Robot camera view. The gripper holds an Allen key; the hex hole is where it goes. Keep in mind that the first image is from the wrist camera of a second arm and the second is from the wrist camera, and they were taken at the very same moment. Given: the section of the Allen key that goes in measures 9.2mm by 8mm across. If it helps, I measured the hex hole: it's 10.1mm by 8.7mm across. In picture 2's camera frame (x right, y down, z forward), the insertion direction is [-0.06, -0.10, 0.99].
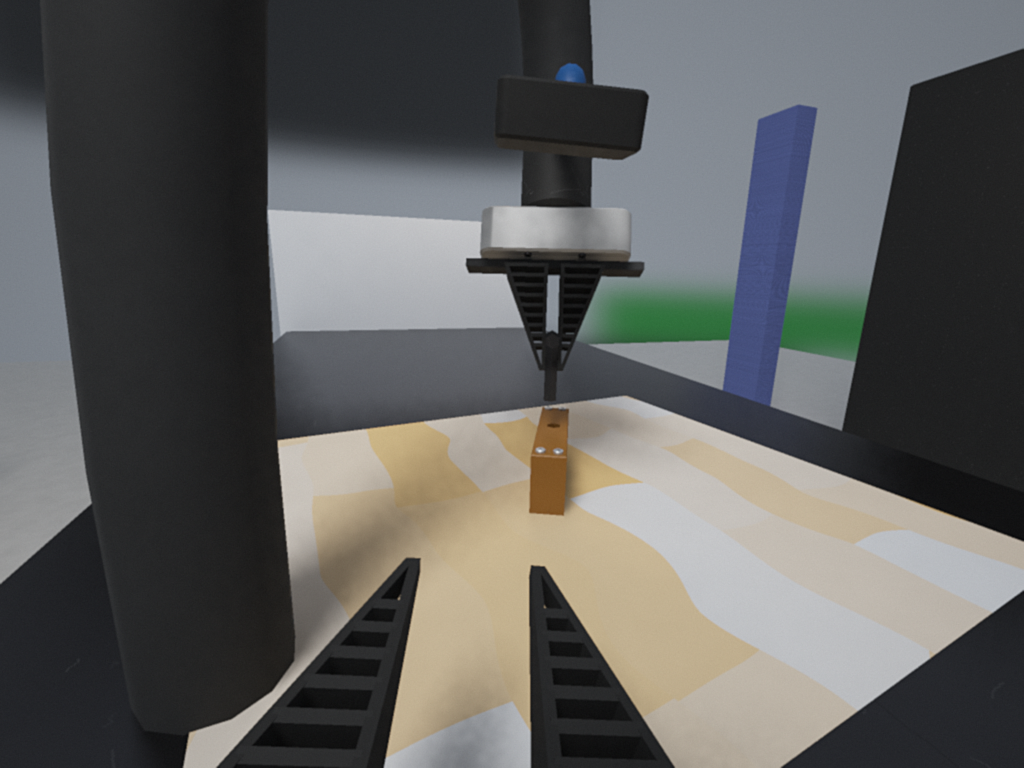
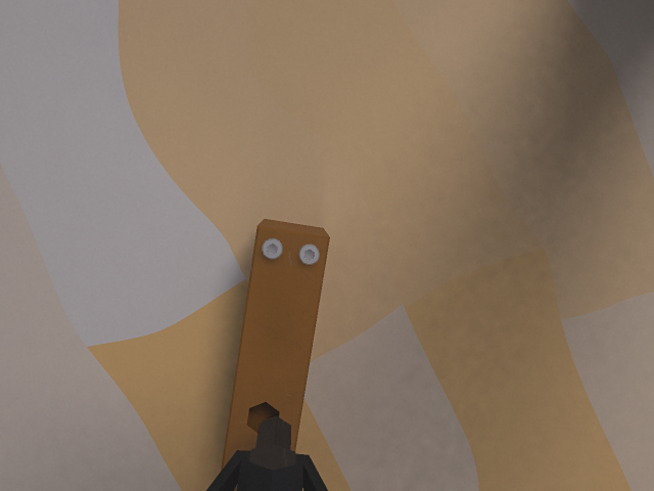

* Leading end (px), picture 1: (549, 399)
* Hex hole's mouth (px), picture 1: (553, 425)
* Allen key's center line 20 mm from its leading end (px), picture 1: (550, 370)
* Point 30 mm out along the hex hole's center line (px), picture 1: (555, 382)
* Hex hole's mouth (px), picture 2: (263, 418)
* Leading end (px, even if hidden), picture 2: (274, 432)
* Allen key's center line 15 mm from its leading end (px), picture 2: (272, 461)
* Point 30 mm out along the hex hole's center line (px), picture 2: (256, 472)
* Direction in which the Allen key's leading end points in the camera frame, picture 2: [-0.06, -0.10, 0.99]
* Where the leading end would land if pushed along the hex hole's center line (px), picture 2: (276, 402)
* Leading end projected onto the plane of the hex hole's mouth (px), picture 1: (548, 427)
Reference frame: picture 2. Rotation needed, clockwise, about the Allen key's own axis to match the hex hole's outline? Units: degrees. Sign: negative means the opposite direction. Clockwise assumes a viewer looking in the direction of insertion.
+3.7
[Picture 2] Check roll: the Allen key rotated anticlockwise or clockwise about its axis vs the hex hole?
Anticlockwise
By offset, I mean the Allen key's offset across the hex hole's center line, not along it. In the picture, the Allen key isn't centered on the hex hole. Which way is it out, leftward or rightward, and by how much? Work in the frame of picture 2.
Rightward, 3.4 mm
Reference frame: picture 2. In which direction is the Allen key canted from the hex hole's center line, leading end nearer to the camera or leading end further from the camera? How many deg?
0.0°
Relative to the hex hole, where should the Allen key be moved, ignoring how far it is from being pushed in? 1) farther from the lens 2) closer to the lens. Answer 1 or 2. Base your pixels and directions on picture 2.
1
